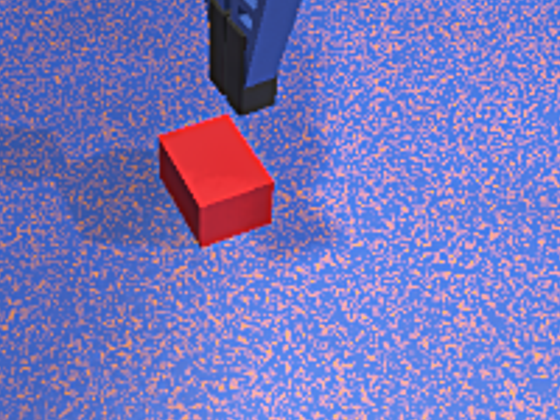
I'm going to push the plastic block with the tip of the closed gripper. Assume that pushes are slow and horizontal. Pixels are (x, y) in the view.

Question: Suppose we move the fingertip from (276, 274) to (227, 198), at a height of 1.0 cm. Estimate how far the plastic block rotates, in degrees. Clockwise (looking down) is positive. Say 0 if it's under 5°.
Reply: 0
